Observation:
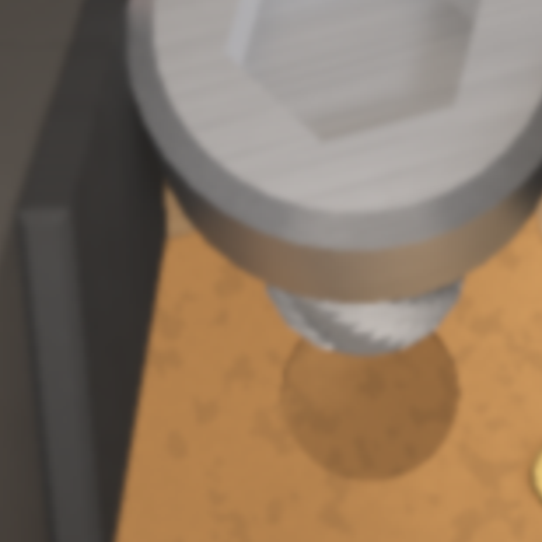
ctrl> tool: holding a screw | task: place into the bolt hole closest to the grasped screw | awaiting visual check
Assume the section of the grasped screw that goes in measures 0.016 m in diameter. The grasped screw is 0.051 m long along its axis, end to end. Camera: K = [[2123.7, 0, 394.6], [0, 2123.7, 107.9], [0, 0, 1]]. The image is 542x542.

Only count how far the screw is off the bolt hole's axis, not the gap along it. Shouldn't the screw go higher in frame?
No

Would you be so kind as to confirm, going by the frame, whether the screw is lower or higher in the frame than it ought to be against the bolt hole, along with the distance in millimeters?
Higher, 2.4 mm

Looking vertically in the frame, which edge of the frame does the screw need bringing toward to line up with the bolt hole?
The bottom edge
